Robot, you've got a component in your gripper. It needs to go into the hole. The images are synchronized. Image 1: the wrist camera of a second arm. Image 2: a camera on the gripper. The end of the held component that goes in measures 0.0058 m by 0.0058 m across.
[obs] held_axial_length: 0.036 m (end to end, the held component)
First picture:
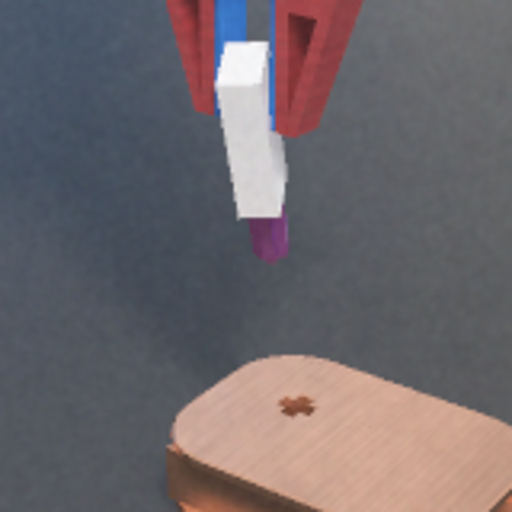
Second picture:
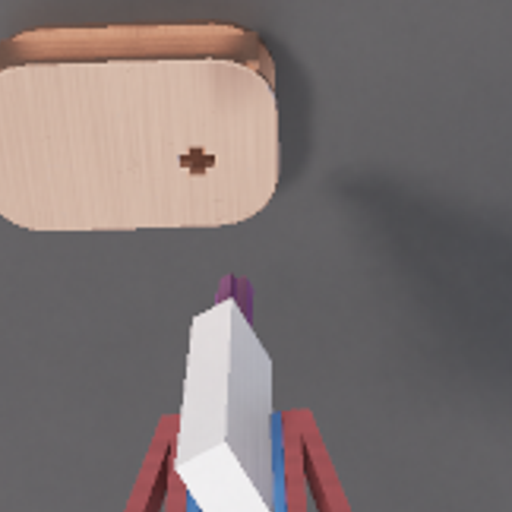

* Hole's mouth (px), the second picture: x=197, y=162
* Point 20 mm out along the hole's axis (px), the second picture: x=191, y=247
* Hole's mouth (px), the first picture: x=296, y=404
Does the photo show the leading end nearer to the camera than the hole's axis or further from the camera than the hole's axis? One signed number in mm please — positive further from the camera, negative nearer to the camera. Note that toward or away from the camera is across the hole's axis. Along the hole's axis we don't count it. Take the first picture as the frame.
6.7
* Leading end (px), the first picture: x=272, y=255
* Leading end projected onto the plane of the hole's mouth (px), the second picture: x=234, y=174
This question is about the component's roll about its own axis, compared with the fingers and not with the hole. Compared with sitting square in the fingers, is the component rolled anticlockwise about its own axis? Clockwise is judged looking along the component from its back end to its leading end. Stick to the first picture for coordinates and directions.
Yes
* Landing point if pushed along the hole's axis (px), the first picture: x=273, y=384
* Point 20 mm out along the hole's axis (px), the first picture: x=297, y=300
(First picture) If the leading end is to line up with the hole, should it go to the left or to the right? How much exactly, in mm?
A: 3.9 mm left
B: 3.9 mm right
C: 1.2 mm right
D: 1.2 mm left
B
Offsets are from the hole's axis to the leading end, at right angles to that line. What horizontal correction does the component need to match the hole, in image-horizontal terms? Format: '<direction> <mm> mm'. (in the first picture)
right 3.9 mm
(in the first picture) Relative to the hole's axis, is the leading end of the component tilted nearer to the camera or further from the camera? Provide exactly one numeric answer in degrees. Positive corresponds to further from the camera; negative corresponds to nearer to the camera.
12
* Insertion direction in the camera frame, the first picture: [-0.02, 0.84, 0.54]
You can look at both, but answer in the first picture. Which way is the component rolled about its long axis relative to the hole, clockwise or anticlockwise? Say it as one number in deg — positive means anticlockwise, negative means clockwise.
29
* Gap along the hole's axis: 24.8 mm
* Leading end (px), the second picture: x=234, y=285
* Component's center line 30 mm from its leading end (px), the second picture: x=227, y=445
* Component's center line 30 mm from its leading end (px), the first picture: x=248, y=100
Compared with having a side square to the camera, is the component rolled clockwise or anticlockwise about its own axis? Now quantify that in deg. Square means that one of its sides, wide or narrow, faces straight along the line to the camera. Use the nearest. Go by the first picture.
Can't tell exactly from this view: probably between 42° clockwise and 1° clockwise. I'd look again from closer, or from another side.
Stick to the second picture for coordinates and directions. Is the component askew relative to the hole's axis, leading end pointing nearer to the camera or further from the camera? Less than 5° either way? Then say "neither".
Further
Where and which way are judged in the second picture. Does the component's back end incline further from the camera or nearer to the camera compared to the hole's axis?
Nearer
